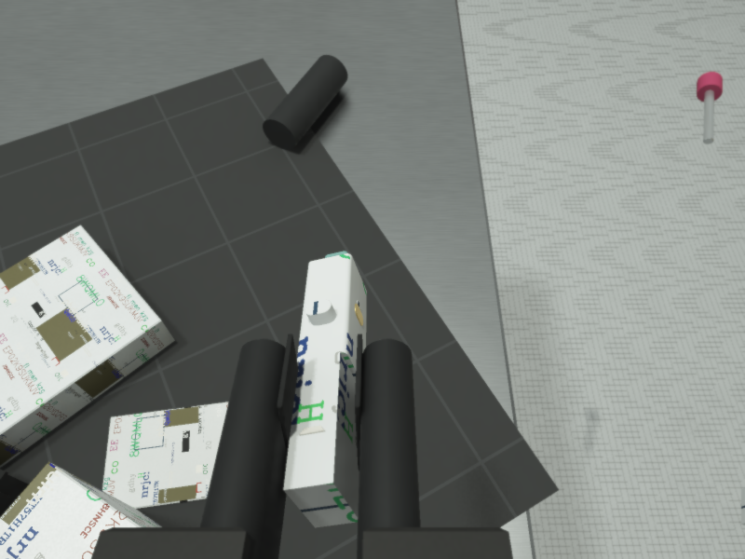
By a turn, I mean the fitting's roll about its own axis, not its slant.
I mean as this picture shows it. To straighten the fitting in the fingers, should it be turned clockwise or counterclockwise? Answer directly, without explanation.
clockwise
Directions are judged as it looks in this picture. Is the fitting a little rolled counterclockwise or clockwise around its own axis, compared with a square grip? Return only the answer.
counterclockwise
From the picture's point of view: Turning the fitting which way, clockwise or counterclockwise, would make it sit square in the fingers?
clockwise
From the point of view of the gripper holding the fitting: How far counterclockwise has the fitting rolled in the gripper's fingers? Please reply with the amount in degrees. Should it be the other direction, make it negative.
16
